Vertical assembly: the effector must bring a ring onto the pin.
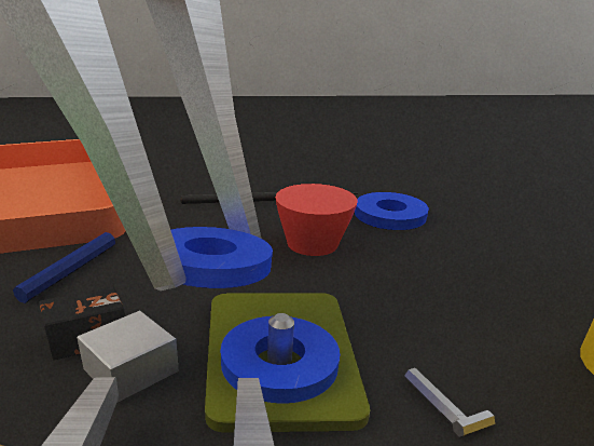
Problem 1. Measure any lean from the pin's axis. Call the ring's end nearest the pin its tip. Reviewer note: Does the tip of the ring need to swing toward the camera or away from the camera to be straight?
The tip needs to swing 7° away from the camera.

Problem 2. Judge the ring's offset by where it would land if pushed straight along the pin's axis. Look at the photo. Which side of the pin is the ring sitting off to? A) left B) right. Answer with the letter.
A

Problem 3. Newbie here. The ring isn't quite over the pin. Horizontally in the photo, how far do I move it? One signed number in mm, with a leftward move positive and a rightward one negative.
-26.5 mm

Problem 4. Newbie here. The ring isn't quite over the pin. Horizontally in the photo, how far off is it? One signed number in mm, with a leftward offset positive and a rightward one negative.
+26.5 mm

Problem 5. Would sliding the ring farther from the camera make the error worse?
Yes

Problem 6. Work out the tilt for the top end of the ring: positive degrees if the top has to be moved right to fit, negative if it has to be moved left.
-4°

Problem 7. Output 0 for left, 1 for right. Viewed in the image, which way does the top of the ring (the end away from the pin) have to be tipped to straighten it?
0

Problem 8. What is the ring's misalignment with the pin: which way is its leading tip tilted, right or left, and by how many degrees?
Left, 4 degrees
